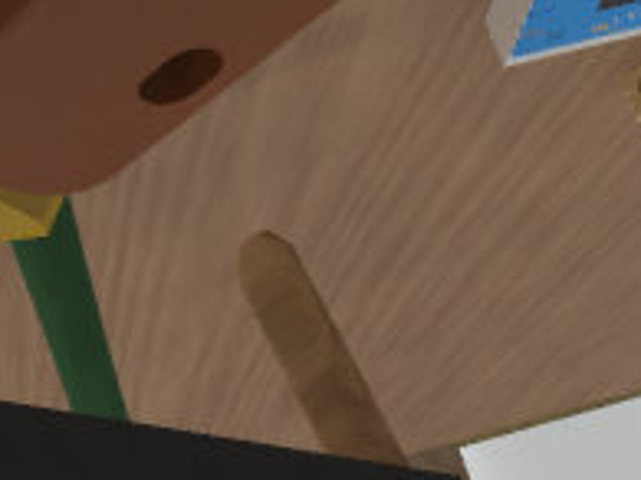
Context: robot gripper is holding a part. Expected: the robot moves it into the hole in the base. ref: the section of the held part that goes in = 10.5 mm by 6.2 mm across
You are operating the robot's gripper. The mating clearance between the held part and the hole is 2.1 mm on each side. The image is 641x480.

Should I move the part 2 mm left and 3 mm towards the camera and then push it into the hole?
No. Swing the part's rear end 7° left and 7° away from the camera, pivoting on its leading end. Then make that move, and push it straight in.
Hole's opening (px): (181, 77)
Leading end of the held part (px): (254, 243)
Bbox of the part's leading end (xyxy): [237, 230, 271, 256]
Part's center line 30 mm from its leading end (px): (341, 410)
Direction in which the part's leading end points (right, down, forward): [-0.45, -0.84, 0.31]
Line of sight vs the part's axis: 61°
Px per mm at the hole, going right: 6.6
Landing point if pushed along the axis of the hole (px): (197, 82)
